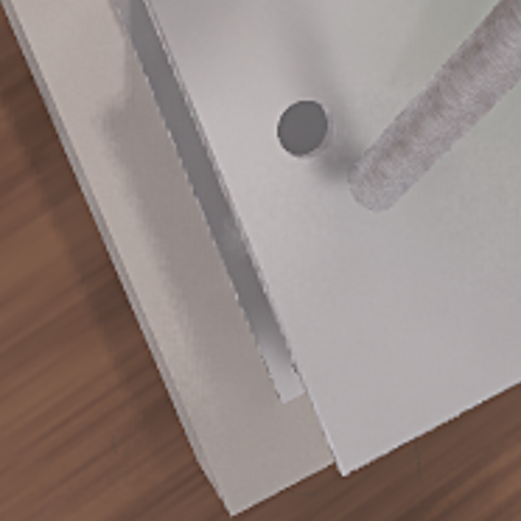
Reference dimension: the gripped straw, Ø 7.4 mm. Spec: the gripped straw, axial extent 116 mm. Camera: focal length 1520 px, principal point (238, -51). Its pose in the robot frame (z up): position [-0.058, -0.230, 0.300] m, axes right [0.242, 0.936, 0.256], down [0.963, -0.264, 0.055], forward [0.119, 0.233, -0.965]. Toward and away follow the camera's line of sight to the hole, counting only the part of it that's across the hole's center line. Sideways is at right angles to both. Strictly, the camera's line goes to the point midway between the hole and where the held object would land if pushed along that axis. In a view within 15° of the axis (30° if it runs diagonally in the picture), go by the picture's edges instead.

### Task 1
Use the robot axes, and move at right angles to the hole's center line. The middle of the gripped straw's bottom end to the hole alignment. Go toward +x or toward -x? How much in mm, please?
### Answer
8.1 mm -x

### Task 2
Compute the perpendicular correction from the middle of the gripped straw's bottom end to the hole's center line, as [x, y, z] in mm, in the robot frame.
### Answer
[-8.1, -5.4, 0.0]

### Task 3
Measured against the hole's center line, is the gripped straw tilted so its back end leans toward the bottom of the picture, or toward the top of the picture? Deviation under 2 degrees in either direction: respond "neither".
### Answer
up

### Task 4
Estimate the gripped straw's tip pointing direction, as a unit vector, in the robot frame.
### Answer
[0.50, -0.17, -0.85]

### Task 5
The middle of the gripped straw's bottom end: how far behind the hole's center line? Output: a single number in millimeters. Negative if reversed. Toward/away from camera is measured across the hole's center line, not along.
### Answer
+9.5

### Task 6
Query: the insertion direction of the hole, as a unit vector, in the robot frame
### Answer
[0.00, 0.00, -1.00]

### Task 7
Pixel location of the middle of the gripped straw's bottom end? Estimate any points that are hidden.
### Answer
(374, 184)

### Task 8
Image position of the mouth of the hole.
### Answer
(305, 129)

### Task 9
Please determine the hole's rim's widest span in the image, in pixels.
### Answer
59

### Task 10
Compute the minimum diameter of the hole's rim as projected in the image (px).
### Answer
55

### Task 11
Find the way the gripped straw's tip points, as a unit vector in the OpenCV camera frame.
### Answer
[-0.26, 0.48, 0.84]

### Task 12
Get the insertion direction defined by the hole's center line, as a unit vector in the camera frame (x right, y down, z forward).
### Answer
[-0.26, -0.05, 0.97]

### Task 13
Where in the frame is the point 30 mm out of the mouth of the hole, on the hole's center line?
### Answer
(381, 172)

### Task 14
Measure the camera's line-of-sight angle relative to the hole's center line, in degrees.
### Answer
20

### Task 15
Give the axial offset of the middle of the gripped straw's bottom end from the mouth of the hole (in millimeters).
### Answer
7.6

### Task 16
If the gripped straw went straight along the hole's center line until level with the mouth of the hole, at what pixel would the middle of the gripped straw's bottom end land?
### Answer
(355, 173)
